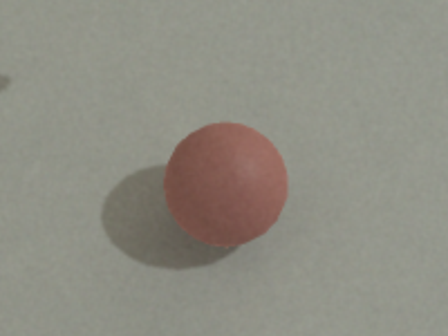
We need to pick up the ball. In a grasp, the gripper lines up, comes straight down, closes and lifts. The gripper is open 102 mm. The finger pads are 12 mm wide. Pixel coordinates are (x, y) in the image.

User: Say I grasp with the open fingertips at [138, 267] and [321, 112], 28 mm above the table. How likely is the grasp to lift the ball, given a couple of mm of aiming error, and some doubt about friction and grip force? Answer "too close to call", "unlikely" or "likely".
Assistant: likely
